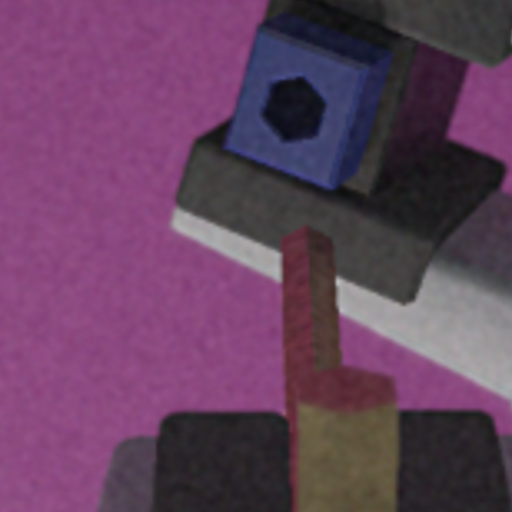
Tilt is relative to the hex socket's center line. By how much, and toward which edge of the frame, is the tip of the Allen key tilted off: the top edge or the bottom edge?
8° toward the top edge
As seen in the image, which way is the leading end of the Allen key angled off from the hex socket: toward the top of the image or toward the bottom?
top
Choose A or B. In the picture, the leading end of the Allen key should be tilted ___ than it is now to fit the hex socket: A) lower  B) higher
A
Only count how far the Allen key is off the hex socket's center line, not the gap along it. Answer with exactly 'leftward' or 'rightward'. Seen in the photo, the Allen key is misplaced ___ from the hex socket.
rightward
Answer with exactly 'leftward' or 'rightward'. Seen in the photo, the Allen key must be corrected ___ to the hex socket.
leftward
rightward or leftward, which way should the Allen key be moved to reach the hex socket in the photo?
leftward
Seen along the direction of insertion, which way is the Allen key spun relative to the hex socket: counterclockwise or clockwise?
It's spun counterclockwise.
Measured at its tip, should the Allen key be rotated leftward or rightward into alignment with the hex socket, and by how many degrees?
Rightward, 21°
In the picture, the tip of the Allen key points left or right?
left
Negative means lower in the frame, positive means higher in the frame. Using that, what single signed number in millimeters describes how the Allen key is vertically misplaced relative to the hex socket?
-7 mm
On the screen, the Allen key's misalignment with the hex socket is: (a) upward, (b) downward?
(b) downward
